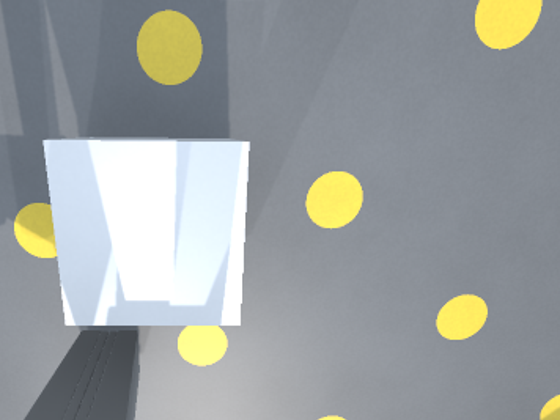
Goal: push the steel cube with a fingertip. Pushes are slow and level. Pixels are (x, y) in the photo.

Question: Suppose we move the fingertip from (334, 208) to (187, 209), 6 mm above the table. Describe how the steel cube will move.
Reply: It slides along with almost no turn.
